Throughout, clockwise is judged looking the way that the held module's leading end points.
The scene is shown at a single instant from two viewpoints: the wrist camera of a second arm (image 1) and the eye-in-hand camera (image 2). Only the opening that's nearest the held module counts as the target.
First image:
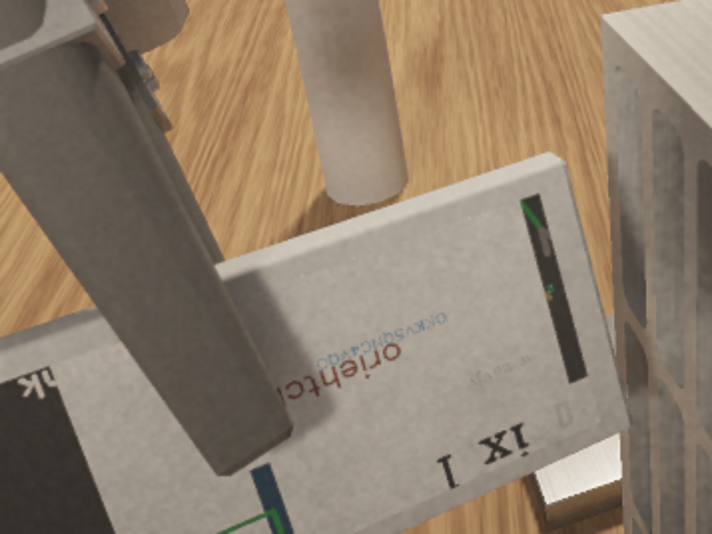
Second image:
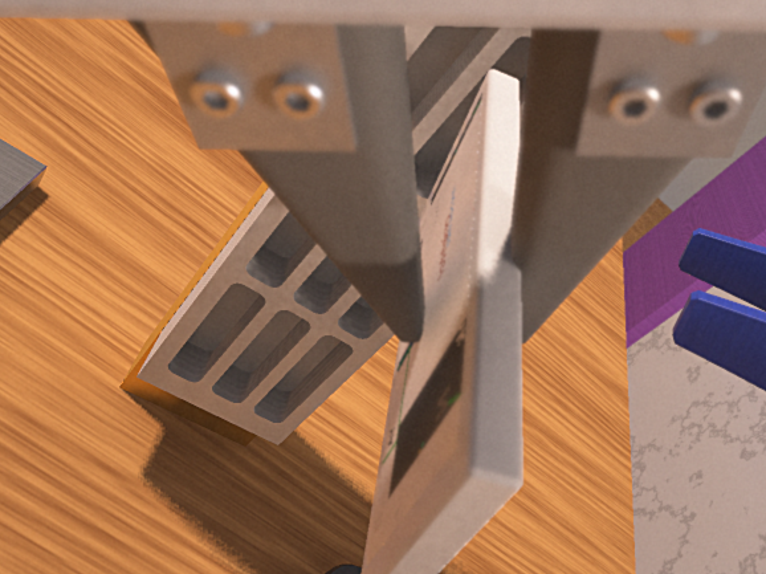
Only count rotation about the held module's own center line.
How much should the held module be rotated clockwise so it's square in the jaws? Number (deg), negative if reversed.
-22
